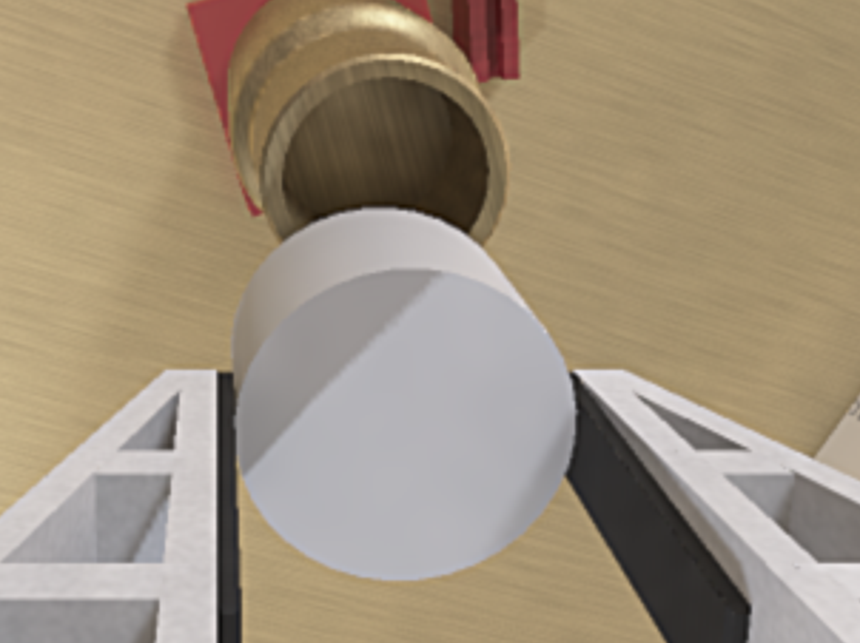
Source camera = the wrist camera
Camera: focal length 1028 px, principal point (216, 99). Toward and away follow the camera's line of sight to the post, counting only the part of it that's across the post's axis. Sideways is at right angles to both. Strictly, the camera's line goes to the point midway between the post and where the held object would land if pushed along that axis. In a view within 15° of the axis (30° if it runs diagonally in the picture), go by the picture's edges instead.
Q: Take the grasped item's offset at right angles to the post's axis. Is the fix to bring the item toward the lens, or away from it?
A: Toward the lens, 17 mm.
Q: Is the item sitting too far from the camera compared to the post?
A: Yes
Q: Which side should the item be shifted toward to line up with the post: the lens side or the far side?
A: the lens side
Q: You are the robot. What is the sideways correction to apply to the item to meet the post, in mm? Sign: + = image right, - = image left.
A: +8 mm
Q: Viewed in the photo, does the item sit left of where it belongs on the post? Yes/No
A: Yes
